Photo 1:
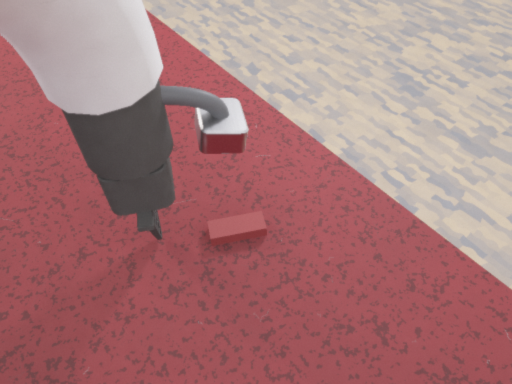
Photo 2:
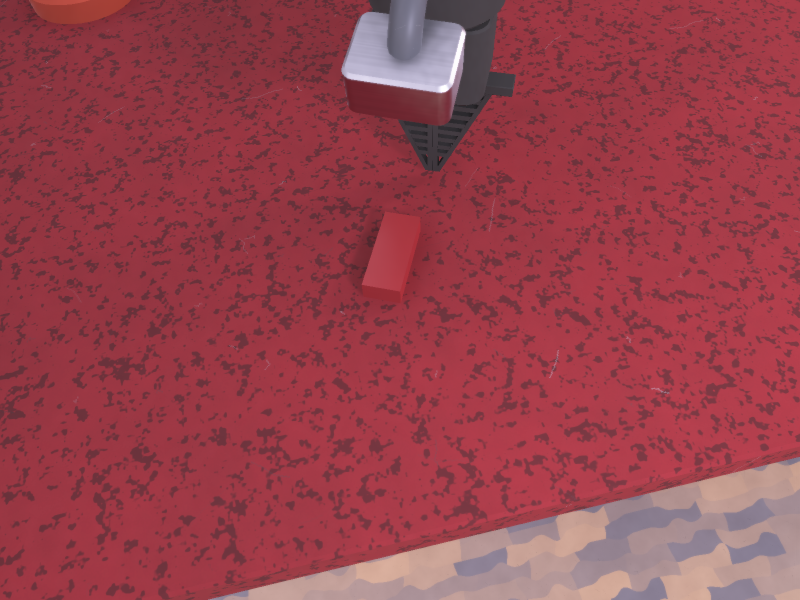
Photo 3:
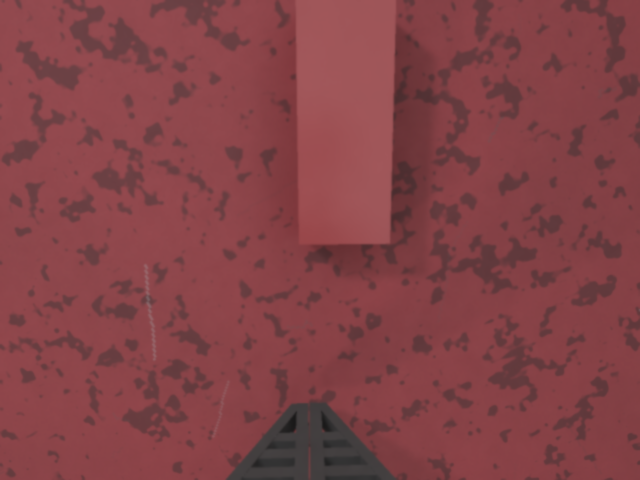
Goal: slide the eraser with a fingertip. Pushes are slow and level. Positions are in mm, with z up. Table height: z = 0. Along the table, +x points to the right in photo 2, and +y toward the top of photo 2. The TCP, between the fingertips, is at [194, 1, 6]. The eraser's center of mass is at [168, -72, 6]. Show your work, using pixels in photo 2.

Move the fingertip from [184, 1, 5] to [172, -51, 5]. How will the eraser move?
Center of mass: [392, 255]
Path: [418, 169] to [400, 230]
The line of the push goes through the center of mass.
That leaves almost no lever to turn it.
Answer: It slides along with almost no turn.
